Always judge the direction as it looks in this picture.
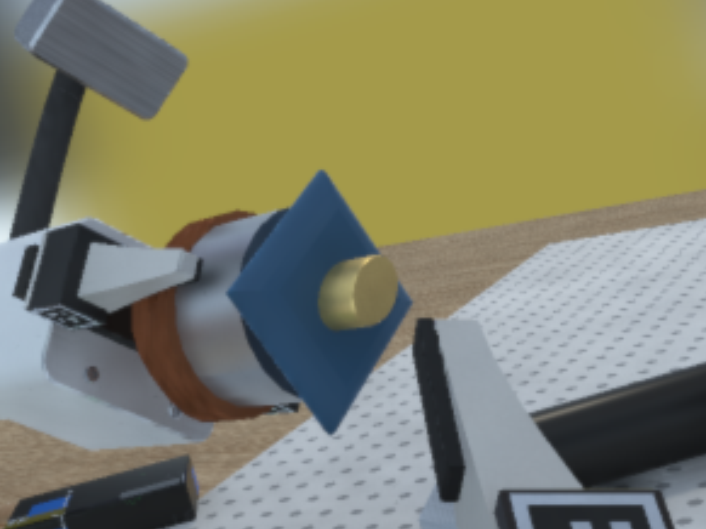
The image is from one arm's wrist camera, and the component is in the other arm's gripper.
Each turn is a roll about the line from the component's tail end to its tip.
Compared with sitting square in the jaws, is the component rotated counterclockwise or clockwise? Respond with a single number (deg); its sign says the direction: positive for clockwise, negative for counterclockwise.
28
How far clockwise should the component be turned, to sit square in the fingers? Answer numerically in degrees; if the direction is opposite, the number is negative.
-28
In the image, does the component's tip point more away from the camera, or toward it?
toward
